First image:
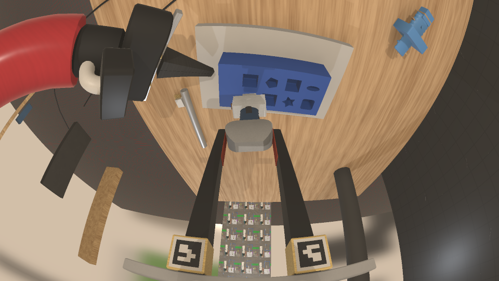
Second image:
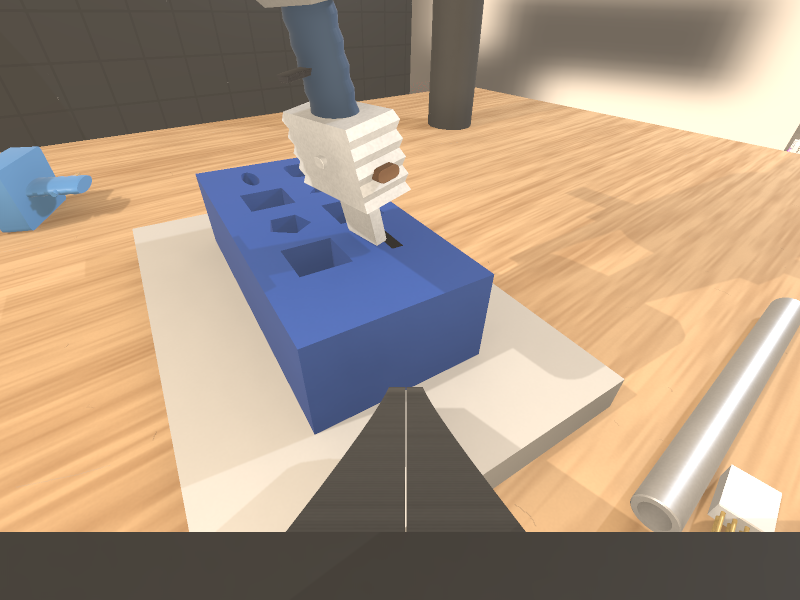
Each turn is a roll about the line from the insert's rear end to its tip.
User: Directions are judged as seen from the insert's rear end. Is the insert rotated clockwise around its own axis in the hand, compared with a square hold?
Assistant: no
